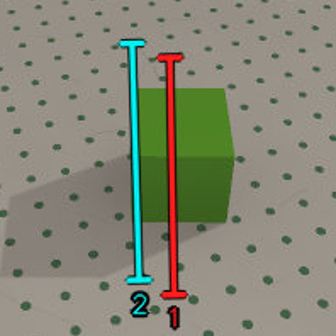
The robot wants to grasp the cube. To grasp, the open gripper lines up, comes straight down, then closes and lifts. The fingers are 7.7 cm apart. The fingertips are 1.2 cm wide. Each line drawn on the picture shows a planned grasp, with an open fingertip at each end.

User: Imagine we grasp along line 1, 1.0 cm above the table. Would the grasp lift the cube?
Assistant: Yes
